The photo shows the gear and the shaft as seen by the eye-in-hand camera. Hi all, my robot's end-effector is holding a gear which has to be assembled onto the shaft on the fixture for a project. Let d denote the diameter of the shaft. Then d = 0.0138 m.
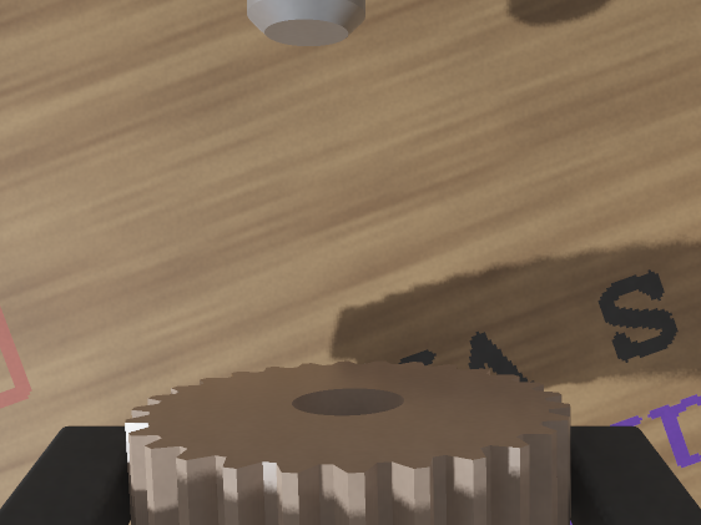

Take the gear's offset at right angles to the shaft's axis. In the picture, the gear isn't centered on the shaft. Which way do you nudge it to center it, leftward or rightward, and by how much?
Leftward, 5.0 mm

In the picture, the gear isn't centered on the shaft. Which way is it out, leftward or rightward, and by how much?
Rightward, 5.0 mm

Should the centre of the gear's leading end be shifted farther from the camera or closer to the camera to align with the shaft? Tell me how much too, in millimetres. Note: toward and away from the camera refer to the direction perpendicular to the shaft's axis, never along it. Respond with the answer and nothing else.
4.2 mm closer

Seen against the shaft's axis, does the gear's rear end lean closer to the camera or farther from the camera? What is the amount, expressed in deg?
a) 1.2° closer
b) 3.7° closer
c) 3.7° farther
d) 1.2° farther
c

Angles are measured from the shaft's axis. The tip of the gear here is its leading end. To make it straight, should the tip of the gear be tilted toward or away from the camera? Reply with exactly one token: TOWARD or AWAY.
AWAY

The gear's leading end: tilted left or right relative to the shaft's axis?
left

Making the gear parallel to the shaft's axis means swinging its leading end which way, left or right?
right
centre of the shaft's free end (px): (306, 33)
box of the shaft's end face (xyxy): [264, 19, 347, 46]
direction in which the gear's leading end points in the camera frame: [-0.03, -0.99, -0.10]
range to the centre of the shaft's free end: 9.1 cm
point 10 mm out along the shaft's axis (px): (306, 120)
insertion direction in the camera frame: [0.00, -1.00, -0.03]
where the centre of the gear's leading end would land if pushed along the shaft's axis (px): (348, 45)
